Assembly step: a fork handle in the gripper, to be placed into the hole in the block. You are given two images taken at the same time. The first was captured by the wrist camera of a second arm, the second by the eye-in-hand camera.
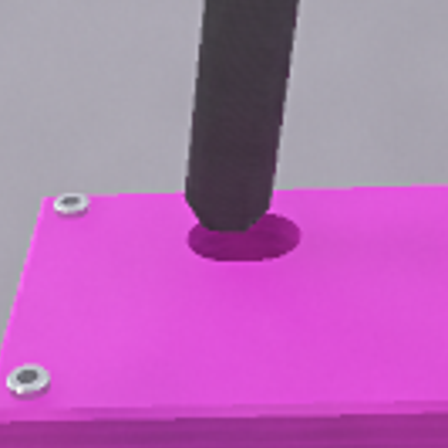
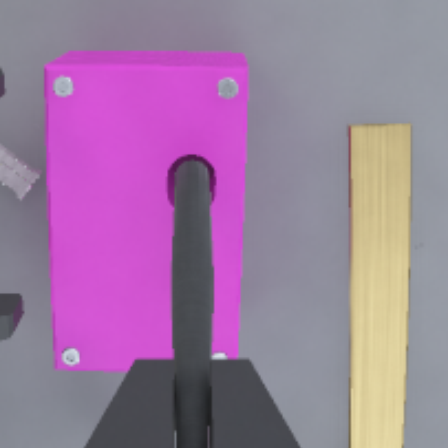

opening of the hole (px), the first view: (244, 236)
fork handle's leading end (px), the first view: (224, 222)
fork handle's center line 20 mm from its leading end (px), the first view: (239, 99)
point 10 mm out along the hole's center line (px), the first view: (241, 177)
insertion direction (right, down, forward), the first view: [0.05, 0.84, 0.53]
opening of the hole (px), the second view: (191, 185)
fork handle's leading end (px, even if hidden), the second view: (192, 177)
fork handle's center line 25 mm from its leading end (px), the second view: (192, 215)
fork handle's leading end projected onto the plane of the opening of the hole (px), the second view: (192, 175)
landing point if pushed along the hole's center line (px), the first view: (225, 236)
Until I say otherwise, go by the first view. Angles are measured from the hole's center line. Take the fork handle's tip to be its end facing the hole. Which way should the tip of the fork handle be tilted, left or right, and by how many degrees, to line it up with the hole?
Right, 9 degrees
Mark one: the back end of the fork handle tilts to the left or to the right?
right
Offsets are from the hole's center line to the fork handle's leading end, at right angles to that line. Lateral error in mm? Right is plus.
-2.7 mm
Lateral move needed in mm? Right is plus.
2.7 mm
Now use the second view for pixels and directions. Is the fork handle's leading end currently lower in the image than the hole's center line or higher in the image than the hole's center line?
higher
